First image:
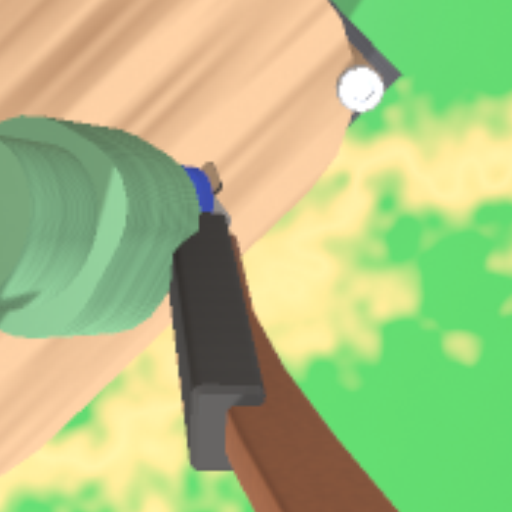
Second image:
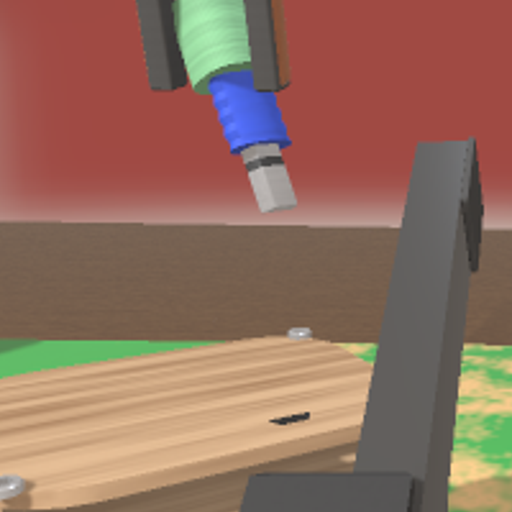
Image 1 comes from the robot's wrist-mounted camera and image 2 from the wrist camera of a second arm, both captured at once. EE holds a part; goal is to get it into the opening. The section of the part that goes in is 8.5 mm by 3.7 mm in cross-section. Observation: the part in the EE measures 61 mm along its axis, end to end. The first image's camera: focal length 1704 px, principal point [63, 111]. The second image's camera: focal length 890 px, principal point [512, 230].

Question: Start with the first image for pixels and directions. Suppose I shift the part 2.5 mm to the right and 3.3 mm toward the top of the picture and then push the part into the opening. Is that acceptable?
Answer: No. That move goes the wrong way. Tilt the part's back end 23° to the right and 11° toward the bottom of the picture, pivoting on its leading end. Turn it 17° clockwise, as seen from its back end. Shift the part 2.5 mm to the right and 3.3 mm toward the bottom of the picture. Then guide it straight in.

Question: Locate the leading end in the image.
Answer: [206, 235]

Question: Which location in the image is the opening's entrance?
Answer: [196, 193]

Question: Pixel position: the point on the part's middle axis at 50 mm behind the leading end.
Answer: [14, 225]

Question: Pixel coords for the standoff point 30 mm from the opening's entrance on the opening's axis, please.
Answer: [217, 238]

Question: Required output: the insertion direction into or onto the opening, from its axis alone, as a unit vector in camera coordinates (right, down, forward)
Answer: [0.00, -0.13, 0.99]

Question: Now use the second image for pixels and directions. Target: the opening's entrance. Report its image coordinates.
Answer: [292, 419]

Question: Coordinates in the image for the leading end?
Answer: [282, 208]

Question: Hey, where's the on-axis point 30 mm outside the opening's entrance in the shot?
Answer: [289, 281]

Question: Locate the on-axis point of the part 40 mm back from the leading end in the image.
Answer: [223, 33]

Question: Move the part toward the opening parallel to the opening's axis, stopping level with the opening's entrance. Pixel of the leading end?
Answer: [286, 412]

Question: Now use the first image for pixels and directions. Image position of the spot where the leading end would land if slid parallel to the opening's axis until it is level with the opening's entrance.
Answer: [177, 169]
